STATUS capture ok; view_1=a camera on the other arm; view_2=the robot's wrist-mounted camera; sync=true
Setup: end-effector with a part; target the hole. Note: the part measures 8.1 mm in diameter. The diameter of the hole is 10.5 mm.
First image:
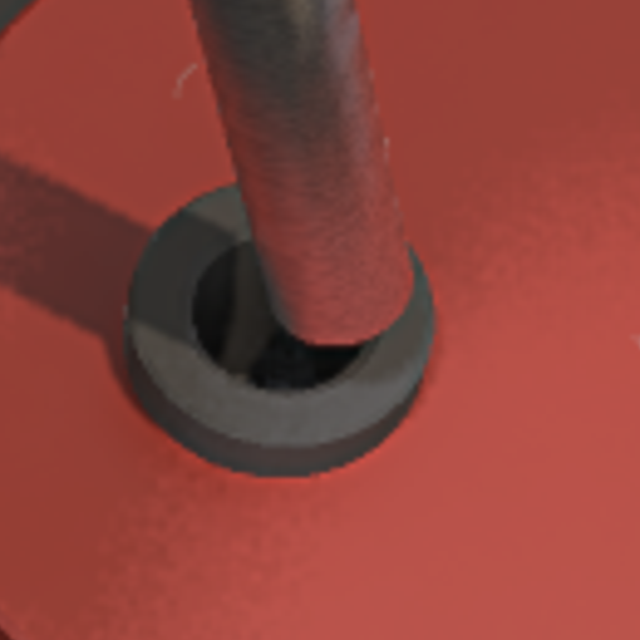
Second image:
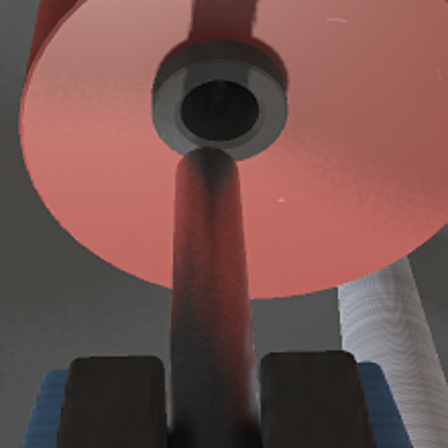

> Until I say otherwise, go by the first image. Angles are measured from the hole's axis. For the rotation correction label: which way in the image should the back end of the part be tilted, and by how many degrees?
Right, 15.3°
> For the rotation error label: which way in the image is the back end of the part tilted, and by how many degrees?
Left, 15.3°
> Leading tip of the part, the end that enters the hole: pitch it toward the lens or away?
Away
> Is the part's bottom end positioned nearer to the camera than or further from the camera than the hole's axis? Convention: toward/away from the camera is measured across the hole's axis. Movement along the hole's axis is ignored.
nearer
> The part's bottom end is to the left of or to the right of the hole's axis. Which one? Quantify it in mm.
3.0 mm right
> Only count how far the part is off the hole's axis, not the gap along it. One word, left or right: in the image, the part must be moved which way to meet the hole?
left
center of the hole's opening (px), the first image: (282,306)
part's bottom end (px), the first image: (340,285)
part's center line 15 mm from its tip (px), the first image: (302,126)
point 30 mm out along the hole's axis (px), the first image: (345,22)
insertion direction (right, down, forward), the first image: [0.02, 0.43, 0.90]
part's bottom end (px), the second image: (207,175)
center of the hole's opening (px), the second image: (219,115)
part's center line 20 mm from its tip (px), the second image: (209,261)
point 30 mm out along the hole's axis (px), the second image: (228,293)
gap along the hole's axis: 7.9 mm
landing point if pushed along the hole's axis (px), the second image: (205,134)
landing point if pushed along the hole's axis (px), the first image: (323,352)
